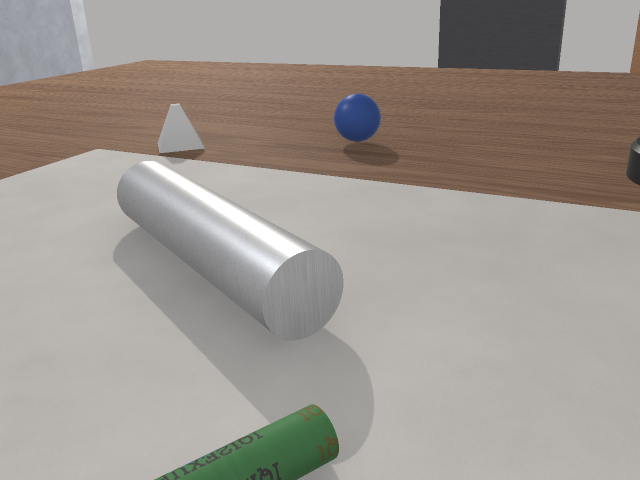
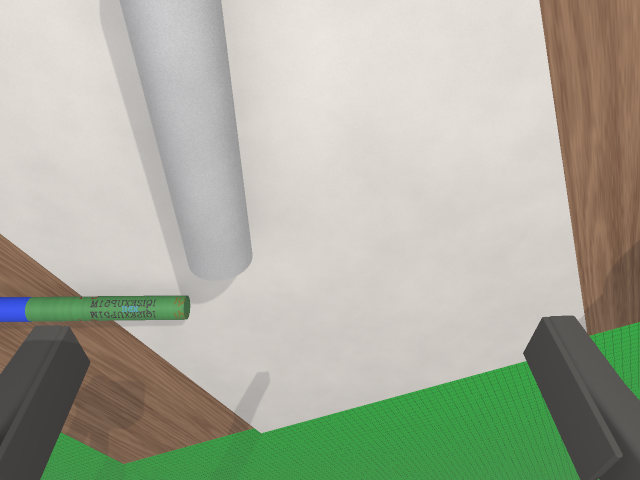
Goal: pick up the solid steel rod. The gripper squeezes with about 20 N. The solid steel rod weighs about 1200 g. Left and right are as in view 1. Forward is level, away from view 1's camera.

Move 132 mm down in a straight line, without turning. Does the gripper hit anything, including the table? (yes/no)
yes
